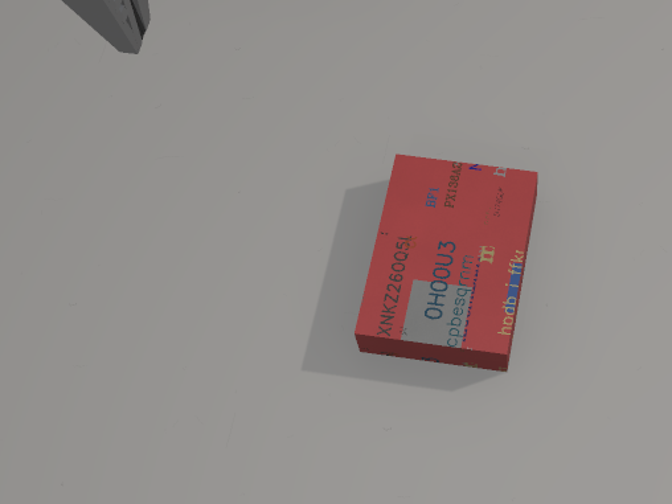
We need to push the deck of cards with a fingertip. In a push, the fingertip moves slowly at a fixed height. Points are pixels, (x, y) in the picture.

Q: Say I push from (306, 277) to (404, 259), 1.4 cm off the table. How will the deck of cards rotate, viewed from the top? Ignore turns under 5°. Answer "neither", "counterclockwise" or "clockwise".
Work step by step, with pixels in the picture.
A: In the picture, it goes mostly right.
The center of mass is at (450, 260). Projected to the push's height, it's at (449, 255).
The push's line passes through the center of mass.
Pushing right, through the center of mass, slides it with almost no turn.
Answer: neither
